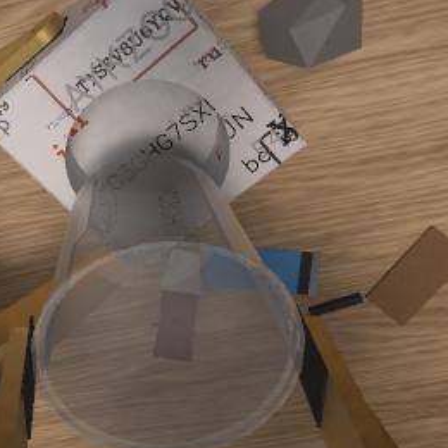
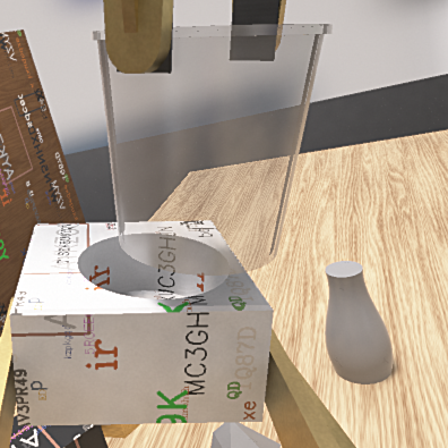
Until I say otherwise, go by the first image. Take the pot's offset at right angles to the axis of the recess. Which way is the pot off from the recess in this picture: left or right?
left
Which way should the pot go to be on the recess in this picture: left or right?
right
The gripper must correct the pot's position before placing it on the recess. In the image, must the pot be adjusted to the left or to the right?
To the right
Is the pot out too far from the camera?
Yes
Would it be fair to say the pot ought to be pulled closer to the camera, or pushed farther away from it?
pulled
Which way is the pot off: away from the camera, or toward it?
away
